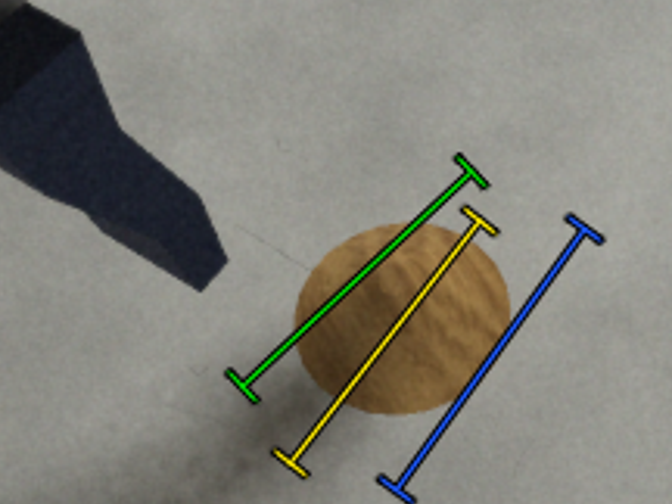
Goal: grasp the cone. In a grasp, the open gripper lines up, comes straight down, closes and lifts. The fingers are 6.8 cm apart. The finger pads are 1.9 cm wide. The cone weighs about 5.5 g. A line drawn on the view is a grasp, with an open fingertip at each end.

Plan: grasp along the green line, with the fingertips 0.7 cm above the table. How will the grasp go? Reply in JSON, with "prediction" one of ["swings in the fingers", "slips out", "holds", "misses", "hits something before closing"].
{"prediction": "slips out"}
